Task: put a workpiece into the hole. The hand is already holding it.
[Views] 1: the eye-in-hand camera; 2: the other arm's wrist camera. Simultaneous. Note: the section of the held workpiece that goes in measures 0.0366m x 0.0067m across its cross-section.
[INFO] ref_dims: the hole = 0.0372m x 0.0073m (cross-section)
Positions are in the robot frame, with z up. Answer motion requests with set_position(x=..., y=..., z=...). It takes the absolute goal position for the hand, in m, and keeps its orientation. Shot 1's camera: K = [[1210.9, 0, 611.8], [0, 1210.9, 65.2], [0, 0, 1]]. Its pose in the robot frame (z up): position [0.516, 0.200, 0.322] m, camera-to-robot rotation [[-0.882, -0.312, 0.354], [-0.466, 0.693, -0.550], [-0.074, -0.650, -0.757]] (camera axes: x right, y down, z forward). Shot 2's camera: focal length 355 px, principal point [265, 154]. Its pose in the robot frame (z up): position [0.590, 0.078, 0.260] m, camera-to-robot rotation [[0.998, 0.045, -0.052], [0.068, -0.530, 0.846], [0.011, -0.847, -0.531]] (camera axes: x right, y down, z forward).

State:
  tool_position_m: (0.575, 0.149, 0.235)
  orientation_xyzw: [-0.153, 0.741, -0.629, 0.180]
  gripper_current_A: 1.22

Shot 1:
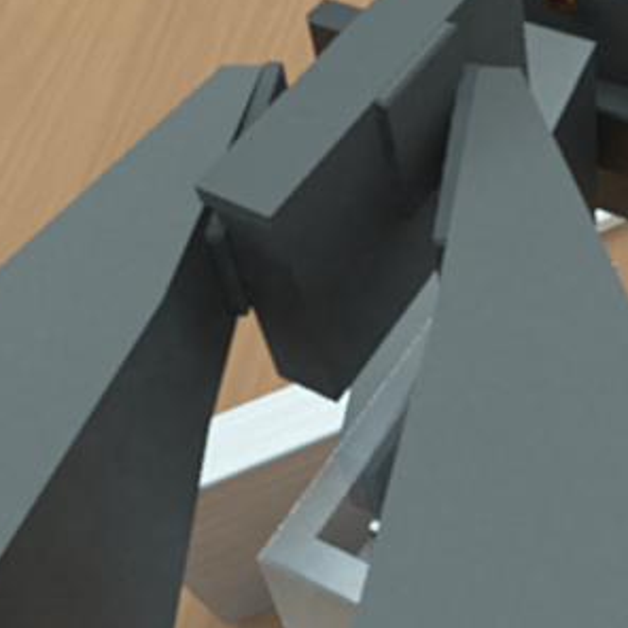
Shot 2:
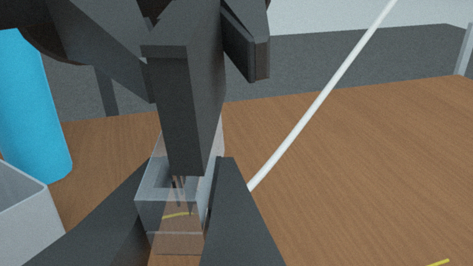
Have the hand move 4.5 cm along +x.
set_position(x=0.620, y=0.149, z=0.235)
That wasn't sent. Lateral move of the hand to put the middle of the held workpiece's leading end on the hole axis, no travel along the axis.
set_position(x=0.567, y=0.156, z=0.236)
